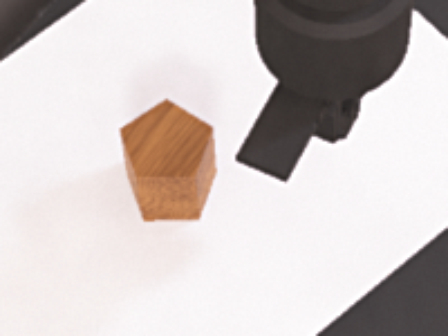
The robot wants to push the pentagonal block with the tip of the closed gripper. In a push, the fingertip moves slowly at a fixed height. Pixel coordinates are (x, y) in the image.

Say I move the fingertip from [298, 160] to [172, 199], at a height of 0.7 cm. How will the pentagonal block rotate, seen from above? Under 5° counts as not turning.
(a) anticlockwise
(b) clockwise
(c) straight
b
